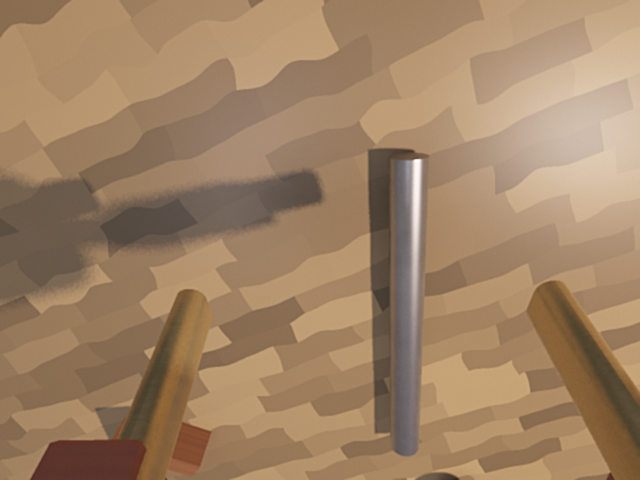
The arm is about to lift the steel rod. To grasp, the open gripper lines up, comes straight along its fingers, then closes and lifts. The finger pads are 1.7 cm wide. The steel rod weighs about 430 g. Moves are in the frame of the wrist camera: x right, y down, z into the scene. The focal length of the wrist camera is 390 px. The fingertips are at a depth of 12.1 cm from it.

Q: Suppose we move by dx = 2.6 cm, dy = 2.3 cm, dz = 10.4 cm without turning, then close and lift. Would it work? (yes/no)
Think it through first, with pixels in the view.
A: Open fingertips: (305, 316) and (478, 312)
Their height above the table: 0.8 cm
Way in: clear.
The fingers overlap it by 1.4 cm from their tips.
Width at the pads: 1.8 cm
Once gripped, the pads press on it head-on.
Weight: about 430 g
Center of mass: (406, 323)
The pads can hold that.
Answer: yes
